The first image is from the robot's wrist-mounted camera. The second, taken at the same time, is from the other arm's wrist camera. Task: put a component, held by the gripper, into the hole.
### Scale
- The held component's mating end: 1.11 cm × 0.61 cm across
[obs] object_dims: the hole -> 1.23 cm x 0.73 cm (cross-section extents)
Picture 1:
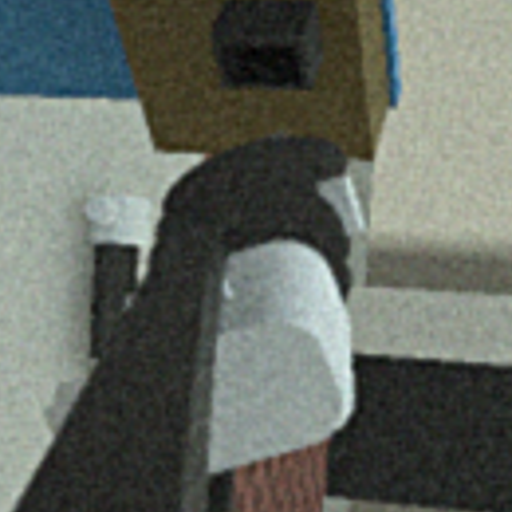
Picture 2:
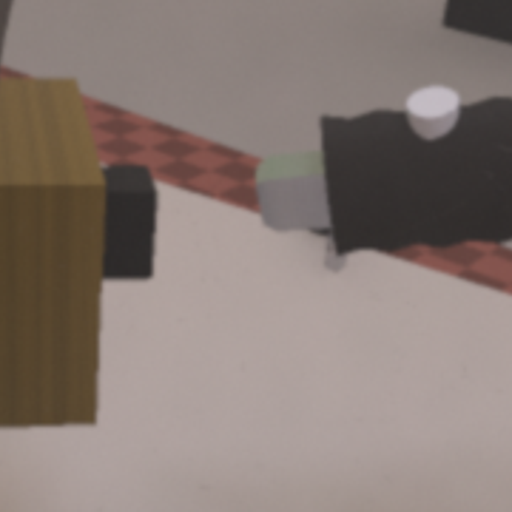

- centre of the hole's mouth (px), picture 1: (260, 64)
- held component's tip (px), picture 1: (256, 155)
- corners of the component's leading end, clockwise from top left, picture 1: (223, 150), (278, 131), (289, 160), (235, 178)
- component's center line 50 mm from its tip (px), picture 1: (237, 325)
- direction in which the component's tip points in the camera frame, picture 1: [0.00, -0.53, 0.85]
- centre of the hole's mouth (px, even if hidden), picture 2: (151, 222)
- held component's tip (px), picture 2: (260, 195)
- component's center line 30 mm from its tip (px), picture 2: (450, 177)
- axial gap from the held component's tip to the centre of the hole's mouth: 18.3 mm
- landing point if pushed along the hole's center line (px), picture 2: (149, 196)
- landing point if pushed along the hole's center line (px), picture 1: (282, 79)
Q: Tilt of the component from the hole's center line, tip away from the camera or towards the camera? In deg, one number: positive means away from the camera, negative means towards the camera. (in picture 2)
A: 22
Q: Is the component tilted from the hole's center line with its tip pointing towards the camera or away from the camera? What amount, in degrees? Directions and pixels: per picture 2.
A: away, 22°
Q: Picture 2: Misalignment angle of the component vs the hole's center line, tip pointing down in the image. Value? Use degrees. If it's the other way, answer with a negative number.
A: 4
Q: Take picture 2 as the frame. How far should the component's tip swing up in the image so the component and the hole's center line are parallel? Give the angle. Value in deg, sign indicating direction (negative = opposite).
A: 4
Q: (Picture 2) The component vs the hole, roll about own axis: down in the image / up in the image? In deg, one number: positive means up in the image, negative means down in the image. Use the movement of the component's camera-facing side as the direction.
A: -14
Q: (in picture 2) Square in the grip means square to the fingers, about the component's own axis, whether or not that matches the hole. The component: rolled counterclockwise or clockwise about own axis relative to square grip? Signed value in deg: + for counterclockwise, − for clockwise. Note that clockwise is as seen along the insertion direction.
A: 19
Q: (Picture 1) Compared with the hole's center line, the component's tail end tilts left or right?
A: right
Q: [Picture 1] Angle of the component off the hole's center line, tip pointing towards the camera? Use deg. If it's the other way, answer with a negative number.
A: -22
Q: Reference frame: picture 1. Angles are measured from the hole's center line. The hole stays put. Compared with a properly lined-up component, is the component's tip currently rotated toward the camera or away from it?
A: The tip is rotated 22° away from the camera.
